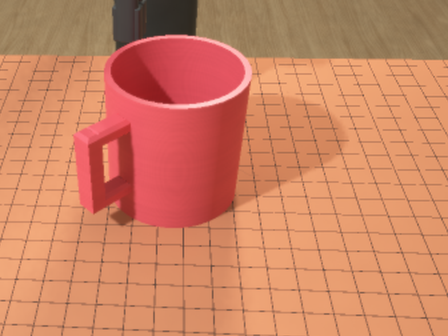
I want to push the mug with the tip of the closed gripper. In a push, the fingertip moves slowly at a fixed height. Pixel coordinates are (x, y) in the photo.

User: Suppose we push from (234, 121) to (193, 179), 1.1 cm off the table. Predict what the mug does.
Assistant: It slides, and turns clockwise by about 35° (seen from above).
